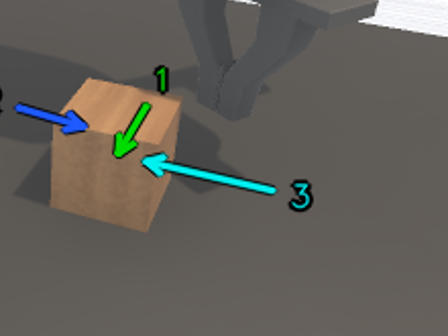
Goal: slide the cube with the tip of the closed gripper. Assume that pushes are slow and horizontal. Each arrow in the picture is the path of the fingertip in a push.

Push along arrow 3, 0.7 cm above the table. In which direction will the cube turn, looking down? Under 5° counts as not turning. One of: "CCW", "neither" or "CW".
CCW

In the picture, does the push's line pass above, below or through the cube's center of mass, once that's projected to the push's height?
Above it

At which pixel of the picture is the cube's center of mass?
(116, 152)

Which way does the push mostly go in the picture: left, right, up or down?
left
